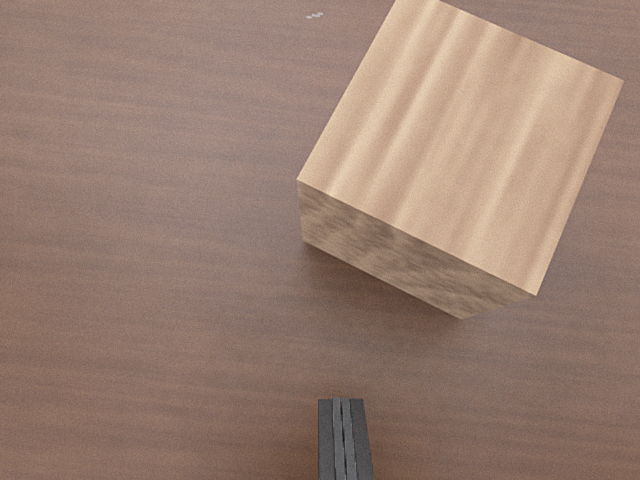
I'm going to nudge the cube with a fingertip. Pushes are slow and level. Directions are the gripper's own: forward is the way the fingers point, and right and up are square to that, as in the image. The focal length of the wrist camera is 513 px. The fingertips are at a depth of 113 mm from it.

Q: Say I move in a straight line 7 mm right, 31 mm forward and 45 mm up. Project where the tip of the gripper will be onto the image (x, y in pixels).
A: (363, 191)

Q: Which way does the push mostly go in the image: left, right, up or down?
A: up

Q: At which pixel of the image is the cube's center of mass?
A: (436, 173)

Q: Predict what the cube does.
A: It slides, and turns clockwise by about 30° (seen from above).

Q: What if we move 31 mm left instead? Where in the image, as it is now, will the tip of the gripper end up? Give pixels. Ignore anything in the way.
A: (197, 425)

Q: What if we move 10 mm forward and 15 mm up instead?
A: (338, 340)
